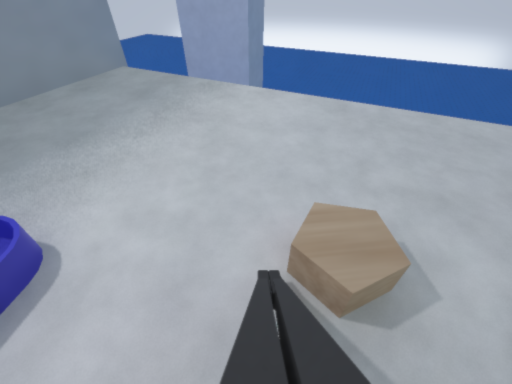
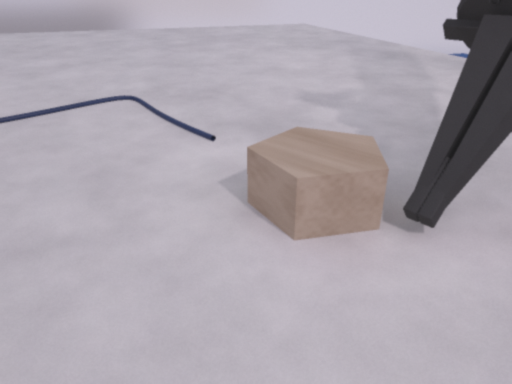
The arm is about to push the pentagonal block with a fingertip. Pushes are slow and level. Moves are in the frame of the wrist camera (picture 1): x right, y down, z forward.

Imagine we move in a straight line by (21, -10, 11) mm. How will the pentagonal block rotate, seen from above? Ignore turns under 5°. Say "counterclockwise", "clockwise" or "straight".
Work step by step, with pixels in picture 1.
The push goes from (268, 277) to (297, 257).
In picture 1, it goes mostly right.
The center of mass is at (341, 253). Projected to the push's height, it's at (339, 259).
The push's line passes above the center of mass.
Pushing right, above the center of mass, turns it clockwise.
Answer: clockwise
